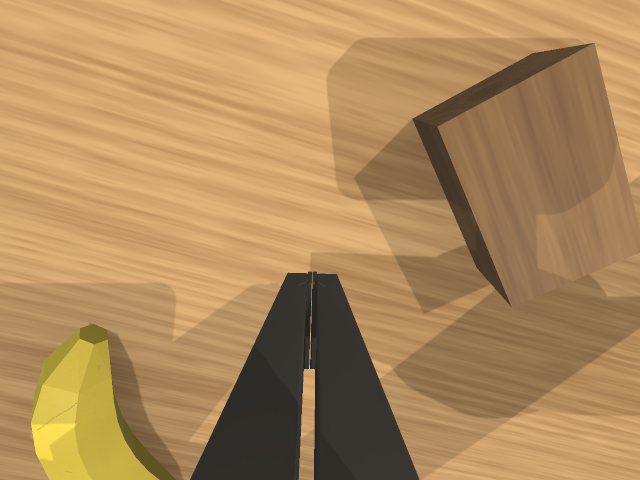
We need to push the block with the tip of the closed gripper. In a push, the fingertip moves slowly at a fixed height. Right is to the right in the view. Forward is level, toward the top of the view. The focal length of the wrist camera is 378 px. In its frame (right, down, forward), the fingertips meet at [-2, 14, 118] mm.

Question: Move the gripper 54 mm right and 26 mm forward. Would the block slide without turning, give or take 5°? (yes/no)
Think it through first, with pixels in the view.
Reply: The push goes from [312, 284] to [498, 202].
In the view, it goes mostly right.
The center of mass is at [522, 180]. Projected to the push's height, it's at [535, 186].
The push's line passes through the center of mass.
Pushing right, through the center of mass, slides it with almost no turn.
Answer: yes

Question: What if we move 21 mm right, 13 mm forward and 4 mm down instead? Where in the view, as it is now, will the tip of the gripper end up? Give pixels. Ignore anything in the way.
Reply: [378, 240]

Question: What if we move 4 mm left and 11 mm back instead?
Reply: [298, 313]

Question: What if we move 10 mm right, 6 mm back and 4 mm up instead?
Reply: [345, 308]

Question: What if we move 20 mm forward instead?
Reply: [311, 223]

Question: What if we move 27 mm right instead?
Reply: [399, 284]
